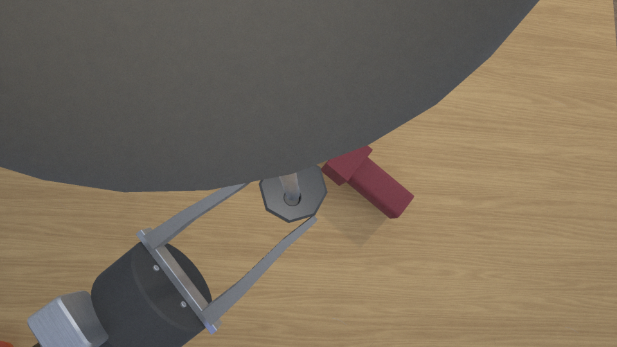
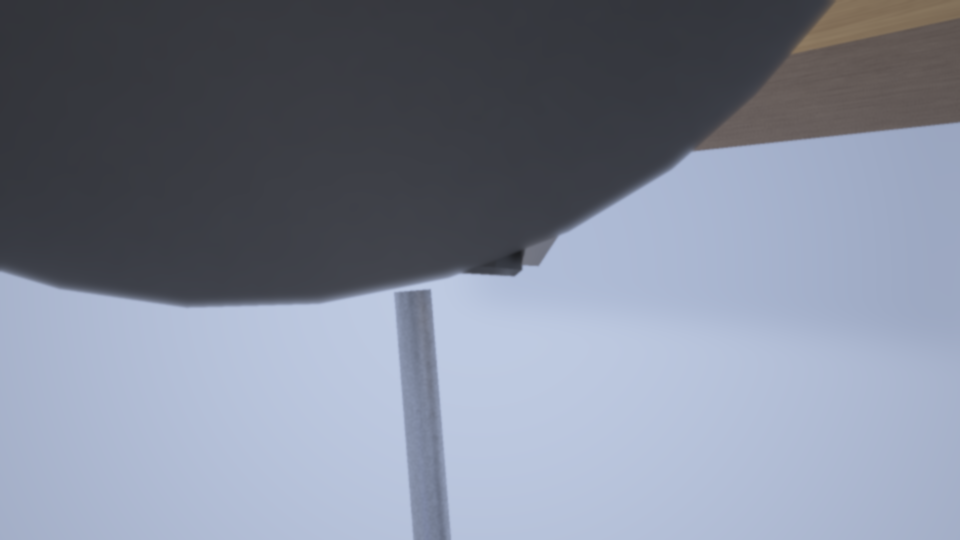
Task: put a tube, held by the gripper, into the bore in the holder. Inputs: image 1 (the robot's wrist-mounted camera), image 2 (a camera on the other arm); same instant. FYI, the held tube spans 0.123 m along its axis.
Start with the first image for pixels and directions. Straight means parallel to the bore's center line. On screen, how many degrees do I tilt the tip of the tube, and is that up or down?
5.5°, up
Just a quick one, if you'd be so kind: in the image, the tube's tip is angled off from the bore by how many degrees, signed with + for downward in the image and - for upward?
+5.5°
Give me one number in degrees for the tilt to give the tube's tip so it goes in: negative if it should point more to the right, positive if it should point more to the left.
+5.9°
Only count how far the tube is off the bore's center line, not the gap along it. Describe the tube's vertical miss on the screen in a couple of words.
Too far up
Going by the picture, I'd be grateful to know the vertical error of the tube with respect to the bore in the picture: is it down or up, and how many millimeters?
Up, 2.0 mm
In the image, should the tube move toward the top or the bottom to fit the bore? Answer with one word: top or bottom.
bottom
